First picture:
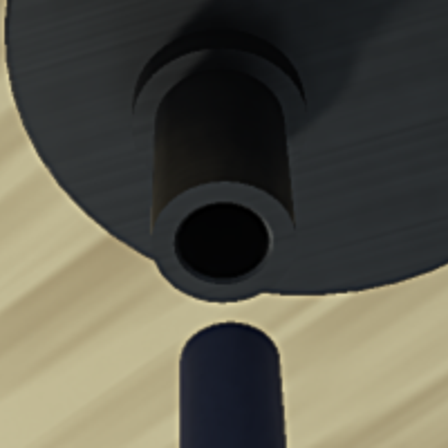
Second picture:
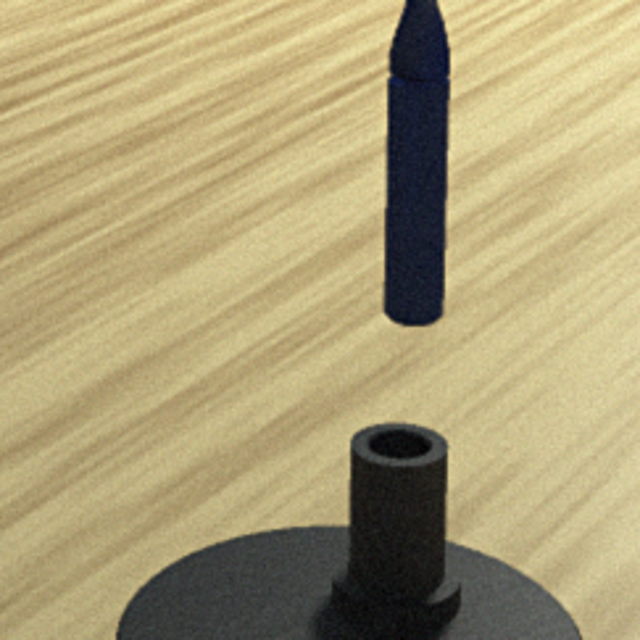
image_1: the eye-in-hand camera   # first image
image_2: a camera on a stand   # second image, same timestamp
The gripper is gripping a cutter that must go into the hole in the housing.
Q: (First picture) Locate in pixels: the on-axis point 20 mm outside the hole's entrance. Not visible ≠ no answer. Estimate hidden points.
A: [229, 419]
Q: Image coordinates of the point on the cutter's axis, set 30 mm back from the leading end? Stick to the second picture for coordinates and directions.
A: [419, 68]
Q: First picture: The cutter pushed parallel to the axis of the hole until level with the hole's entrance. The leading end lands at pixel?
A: [224, 206]
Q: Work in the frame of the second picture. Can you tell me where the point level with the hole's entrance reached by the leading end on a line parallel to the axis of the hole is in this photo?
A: [410, 456]
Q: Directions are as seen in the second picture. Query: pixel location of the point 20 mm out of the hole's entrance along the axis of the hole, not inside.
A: [402, 287]
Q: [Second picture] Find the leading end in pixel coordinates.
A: [413, 317]
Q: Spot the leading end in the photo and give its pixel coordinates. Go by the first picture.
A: [229, 356]
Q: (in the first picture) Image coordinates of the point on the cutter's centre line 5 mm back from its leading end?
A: [231, 406]
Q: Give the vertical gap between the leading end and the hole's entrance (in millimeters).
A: 18 mm
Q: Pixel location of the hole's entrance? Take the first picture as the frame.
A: [223, 243]
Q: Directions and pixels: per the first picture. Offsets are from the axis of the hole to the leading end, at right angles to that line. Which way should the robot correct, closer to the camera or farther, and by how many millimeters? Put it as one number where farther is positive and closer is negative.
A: +3 mm
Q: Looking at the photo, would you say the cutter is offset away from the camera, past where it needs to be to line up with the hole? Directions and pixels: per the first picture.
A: No
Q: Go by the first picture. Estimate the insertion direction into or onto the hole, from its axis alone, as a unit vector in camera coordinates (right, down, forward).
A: [-0.01, -0.39, 0.92]
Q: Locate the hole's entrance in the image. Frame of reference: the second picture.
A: [399, 444]
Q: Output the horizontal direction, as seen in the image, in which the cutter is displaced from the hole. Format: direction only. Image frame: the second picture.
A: right
